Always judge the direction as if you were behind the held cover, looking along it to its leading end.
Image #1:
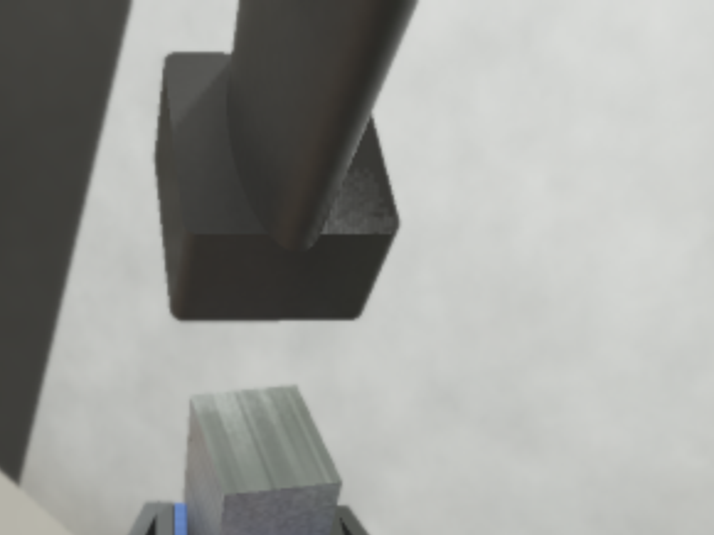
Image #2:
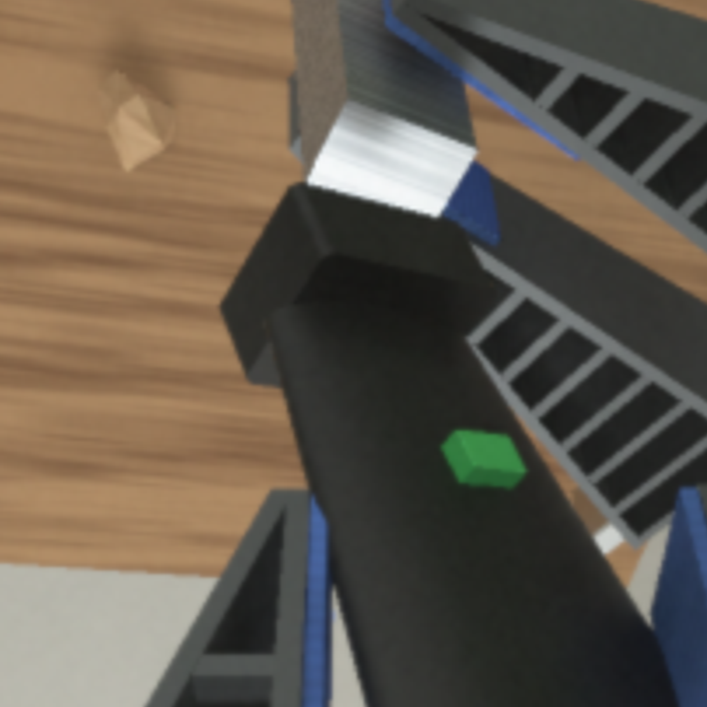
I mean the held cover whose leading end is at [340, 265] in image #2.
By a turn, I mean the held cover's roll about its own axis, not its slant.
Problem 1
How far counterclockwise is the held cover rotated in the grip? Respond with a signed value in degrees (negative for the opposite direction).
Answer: -32
